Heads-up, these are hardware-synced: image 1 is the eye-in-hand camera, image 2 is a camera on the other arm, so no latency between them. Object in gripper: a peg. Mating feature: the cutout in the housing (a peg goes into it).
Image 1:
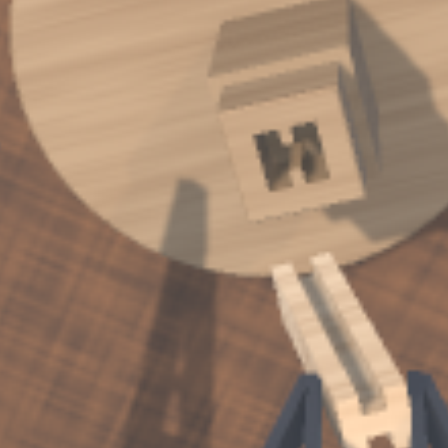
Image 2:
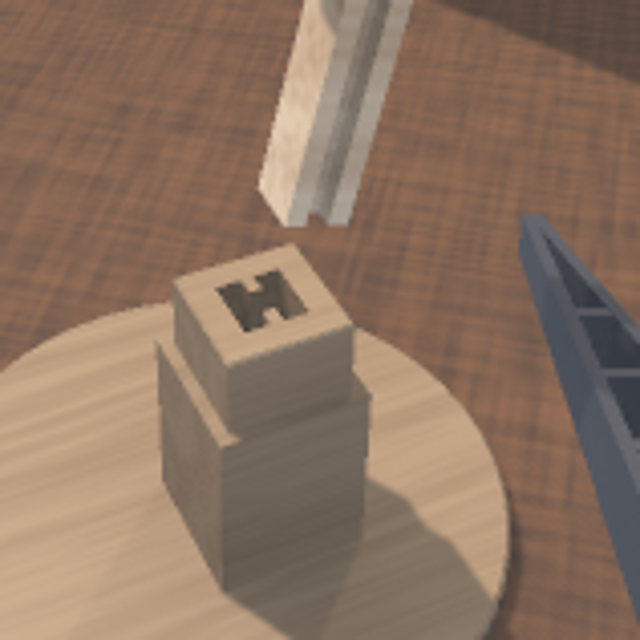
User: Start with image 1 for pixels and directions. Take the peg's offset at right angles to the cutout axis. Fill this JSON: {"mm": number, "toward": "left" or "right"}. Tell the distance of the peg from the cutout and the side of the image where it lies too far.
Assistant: {"mm": 3.5, "toward": "right"}
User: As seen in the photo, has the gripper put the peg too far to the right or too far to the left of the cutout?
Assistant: It has put it too far to the right.
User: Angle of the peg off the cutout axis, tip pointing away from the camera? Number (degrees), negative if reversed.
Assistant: +5
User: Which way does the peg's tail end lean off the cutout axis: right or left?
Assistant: right
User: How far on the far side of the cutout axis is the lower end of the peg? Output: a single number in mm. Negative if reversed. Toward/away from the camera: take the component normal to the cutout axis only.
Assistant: +9.7
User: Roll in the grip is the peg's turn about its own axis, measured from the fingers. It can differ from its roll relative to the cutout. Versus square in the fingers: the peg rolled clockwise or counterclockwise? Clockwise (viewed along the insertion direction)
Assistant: counterclockwise
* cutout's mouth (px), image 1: (292, 157)
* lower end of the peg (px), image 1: (306, 287)
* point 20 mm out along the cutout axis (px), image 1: (286, 210)
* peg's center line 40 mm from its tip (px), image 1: (373, 417)
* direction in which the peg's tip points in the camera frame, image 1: [-0.22, -0.36, 0.91]
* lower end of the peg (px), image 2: (302, 205)
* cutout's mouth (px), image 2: (262, 300)
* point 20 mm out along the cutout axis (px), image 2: (263, 182)
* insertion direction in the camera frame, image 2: [0.01, 0.82, 0.58]
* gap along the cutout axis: 23.8 mm
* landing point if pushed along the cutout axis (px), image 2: (298, 348)
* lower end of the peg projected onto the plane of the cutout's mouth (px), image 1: (310, 217)
